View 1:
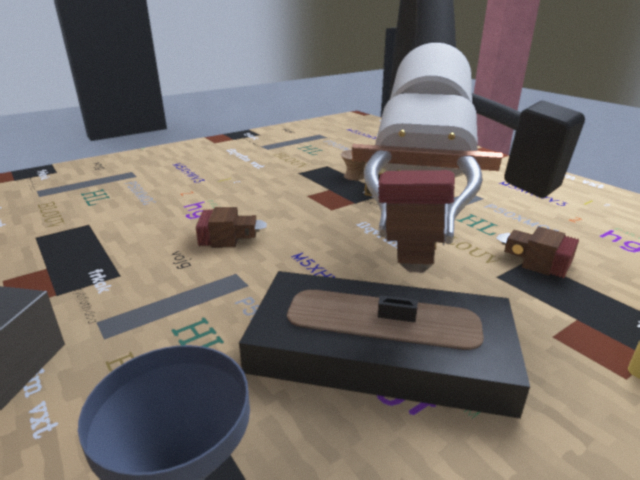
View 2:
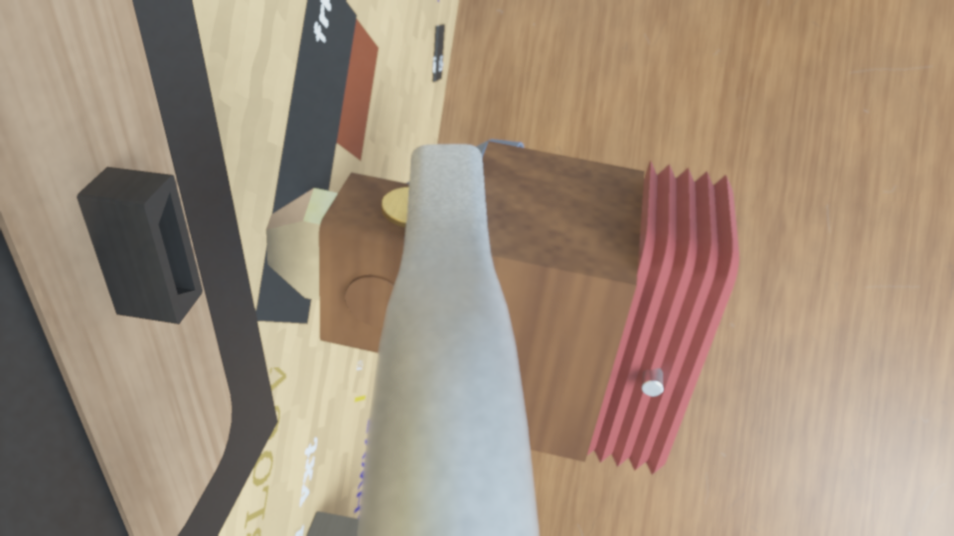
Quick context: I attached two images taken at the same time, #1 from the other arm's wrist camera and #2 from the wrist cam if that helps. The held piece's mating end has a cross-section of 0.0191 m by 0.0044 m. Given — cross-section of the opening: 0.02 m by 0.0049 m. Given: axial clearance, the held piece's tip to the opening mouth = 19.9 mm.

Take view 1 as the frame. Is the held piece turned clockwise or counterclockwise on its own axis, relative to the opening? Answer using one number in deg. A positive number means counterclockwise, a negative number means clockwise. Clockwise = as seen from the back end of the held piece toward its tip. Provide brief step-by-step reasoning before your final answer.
Across its tip, its midline runs from (409, 271) to (423, 272)
Matched to the opening, that would run from (409, 271) to (423, 271)
So it's rolled about 1° clockwise
=> -1
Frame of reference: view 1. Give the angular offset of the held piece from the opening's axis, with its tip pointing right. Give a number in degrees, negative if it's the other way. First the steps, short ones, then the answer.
Tip at (416, 271)
50 mm back along its center line: (416, 196)
If it were straight, that would be at (425, 196)
The difference has a component of 8.8 px left
At about 1.81 px/mm, that's 8.8 / 1.81 = 4.9 mm
Its back end leans asin(4.9 / 50) = 6° that way, so its tip points right
=> 6
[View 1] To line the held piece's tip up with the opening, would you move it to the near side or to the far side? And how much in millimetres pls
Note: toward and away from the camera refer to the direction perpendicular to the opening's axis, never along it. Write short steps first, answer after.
View 1: tip at (416, 271), opening at (398, 301)
View 2: tip at (269, 243), opening at (175, 251)
Let g be the gap along the axis, d the offset away from view 1's camera, and s the offset to the right in view 1
s ≈ 8.9 mm
In view 1 it looks 19.5 mm out along the axis: 0.81 g + 0.58 d - 0.01 s = 19.5
In view 2 it looks 12.4 mm out along the axis: 0.88 g - 0.37 d - 0.31 s = 12.4
Solving: g = 19.8 mm, d = 6.1 mm
=> Near side, 6.1 mm
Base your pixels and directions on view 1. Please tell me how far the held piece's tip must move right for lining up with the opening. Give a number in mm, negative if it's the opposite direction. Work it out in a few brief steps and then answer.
Tip at (416, 271), opening at (398, 301)
Gap along the axis ≈ 19.9 mm
Pushed straight in, it lands at (413, 298)
Its miss has a component of 14.4 px right
Scale that way ≈ 1.61 px/mm
Offset = 14.4 / 1.61 = 8.9 mm
=> -8.9
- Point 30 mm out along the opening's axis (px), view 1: (402, 260)
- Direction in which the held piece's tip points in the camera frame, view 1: [0.10, 0.88, 0.47]
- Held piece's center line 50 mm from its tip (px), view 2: (610, 314)
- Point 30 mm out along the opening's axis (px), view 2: (354, 276)
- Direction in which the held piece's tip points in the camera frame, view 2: [-0.98, -0.20, 0.09]
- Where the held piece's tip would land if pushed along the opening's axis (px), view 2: (144, 226)
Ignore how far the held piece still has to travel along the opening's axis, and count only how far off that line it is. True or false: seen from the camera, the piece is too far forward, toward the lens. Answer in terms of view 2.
True
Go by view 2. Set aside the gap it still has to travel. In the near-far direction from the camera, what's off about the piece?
It's too near the camera.
